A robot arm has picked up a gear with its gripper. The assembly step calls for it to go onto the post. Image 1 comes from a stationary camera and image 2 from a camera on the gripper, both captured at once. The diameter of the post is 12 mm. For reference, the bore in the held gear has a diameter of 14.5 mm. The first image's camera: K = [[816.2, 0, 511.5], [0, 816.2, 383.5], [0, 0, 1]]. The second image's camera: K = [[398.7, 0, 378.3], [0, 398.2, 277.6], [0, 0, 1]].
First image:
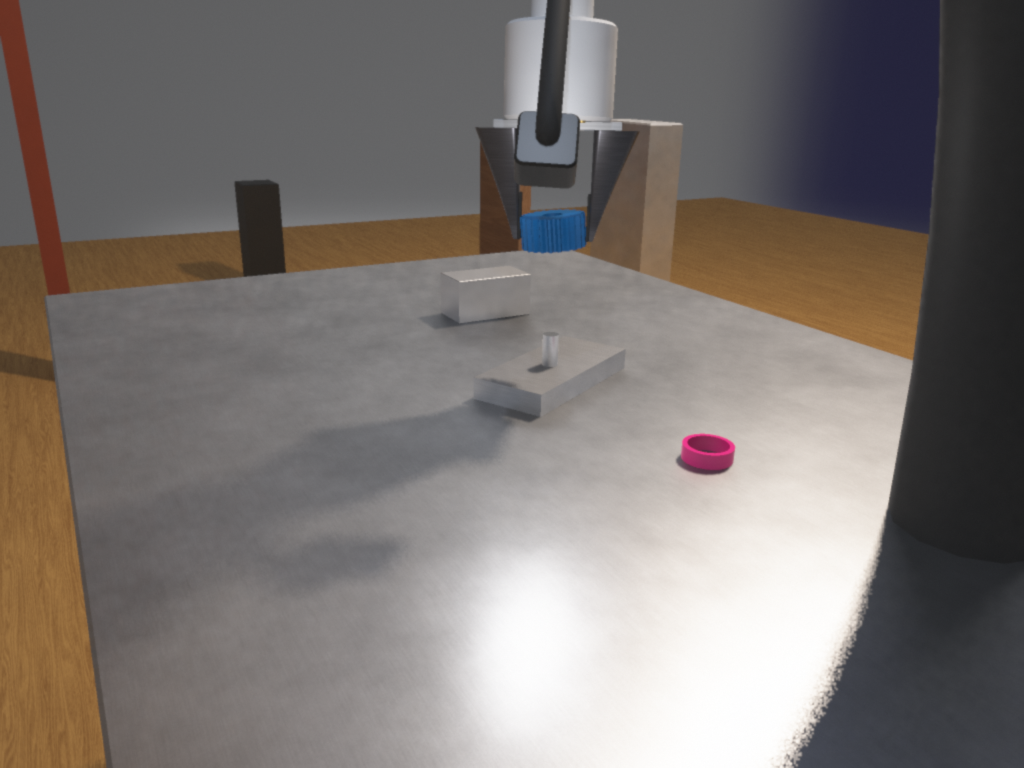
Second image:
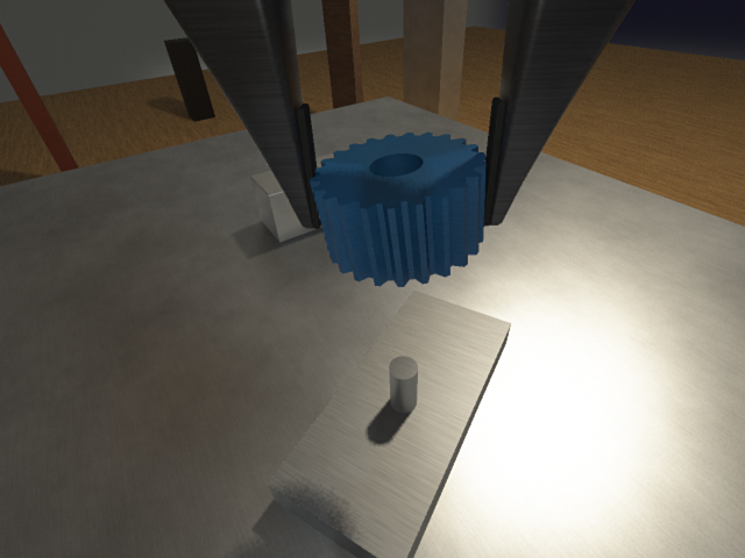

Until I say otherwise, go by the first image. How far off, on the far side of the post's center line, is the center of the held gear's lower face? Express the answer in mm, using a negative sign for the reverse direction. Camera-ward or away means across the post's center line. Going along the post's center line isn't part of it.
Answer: -3.3
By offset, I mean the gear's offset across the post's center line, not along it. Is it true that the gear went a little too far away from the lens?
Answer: No
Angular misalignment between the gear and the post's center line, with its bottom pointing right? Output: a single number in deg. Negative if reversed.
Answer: +5
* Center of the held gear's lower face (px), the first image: (554, 246)
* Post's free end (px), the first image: (550, 334)
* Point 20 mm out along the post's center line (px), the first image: (551, 308)
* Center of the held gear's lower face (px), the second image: (404, 236)
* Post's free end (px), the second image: (403, 367)
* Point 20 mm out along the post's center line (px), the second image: (403, 334)
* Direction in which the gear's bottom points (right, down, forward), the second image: [0.13, 0.77, 0.63]
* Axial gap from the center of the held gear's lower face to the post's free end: 66.6 mm
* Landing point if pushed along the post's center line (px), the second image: (404, 373)
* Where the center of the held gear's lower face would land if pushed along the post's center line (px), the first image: (551, 335)
